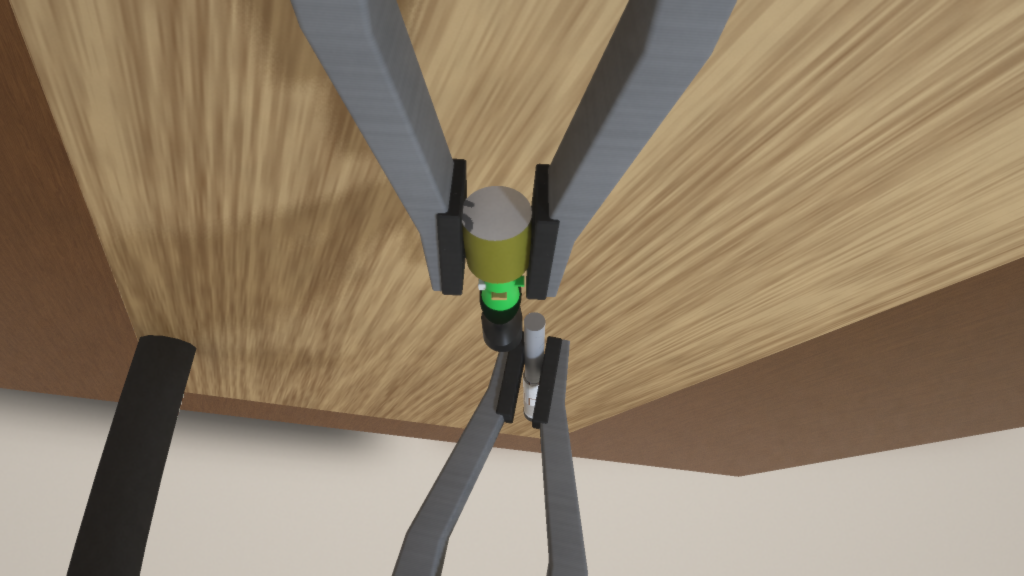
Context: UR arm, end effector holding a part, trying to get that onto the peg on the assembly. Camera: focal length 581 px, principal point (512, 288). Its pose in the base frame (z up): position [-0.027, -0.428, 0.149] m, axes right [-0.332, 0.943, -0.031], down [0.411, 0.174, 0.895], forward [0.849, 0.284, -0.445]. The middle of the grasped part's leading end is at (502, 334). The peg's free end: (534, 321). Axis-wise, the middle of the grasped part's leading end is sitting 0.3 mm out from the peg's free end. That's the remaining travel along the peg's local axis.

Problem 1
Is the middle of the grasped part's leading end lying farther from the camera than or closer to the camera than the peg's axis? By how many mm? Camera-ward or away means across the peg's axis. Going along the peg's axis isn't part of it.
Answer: 5.0 mm closer
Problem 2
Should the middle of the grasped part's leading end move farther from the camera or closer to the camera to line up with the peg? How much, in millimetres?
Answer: 5.0 mm farther
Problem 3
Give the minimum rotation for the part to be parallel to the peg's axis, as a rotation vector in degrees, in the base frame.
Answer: [0, 1, 1]
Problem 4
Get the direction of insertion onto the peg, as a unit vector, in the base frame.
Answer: [0.93, 0.36, 0.09]
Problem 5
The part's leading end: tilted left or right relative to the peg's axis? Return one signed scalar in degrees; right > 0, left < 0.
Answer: -1
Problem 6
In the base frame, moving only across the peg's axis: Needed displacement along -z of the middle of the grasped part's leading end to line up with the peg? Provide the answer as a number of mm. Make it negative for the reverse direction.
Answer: +5.7
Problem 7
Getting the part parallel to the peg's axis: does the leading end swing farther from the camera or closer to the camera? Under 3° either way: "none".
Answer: none
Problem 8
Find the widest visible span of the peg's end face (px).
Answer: 22
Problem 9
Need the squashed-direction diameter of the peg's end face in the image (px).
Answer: 19
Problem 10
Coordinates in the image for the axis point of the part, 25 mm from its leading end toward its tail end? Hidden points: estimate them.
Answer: (500, 297)
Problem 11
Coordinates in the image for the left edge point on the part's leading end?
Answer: (483, 335)
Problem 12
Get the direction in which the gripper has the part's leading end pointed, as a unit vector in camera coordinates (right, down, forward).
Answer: [0.01, 0.54, 0.84]
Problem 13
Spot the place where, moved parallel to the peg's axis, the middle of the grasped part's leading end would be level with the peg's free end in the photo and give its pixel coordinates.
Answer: (502, 335)
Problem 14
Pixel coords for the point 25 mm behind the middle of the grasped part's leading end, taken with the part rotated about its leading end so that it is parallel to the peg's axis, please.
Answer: (499, 298)
